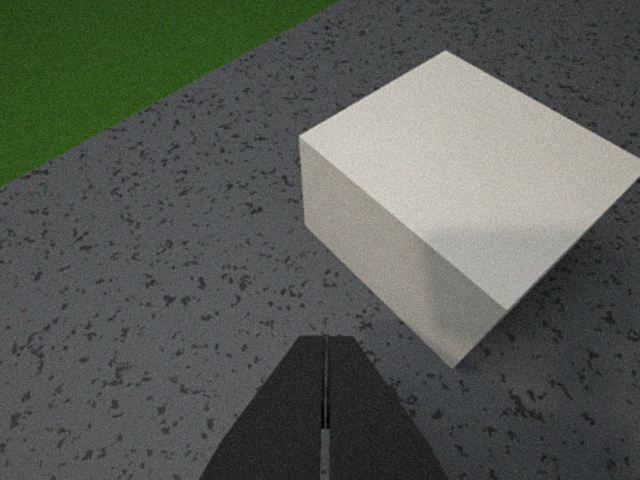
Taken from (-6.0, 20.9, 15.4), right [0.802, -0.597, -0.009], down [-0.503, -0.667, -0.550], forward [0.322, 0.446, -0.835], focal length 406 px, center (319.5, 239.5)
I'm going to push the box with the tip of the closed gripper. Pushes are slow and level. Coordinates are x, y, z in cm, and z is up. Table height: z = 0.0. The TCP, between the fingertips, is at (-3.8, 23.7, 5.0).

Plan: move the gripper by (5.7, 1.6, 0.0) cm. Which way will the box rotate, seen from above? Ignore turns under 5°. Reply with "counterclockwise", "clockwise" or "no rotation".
no rotation

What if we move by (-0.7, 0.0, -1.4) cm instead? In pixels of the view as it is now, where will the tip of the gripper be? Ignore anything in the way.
(305, 375)

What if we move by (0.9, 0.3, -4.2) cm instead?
(339, 360)

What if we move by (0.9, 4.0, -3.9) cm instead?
(283, 283)

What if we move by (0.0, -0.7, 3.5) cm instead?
(348, 309)

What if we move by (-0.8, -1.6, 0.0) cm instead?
(339, 418)
